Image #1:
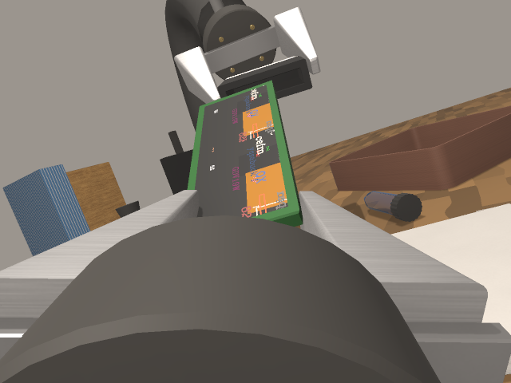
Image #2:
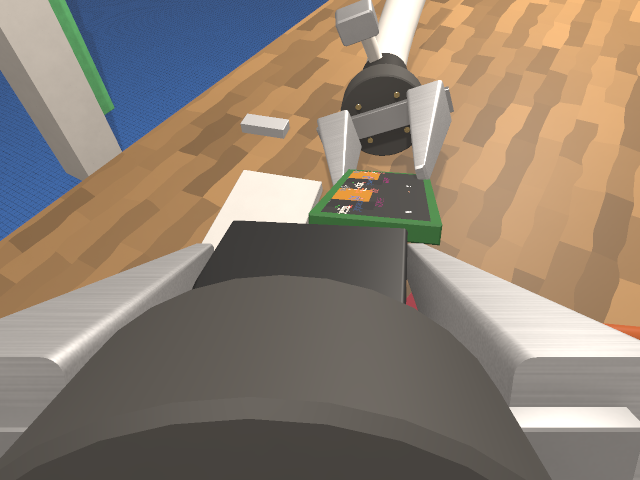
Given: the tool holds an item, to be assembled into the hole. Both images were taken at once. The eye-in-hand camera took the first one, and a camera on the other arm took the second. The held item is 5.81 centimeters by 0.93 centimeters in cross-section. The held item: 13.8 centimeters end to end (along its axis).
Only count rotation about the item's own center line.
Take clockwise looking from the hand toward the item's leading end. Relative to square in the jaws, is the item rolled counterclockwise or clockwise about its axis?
Counterclockwise
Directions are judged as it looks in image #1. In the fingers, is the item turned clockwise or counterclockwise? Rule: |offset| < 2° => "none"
Counterclockwise
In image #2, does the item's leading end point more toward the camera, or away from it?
Toward
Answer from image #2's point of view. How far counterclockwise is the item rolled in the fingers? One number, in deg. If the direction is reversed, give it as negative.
-20
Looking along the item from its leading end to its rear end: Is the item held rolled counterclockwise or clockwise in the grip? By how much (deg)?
Clockwise, 20°
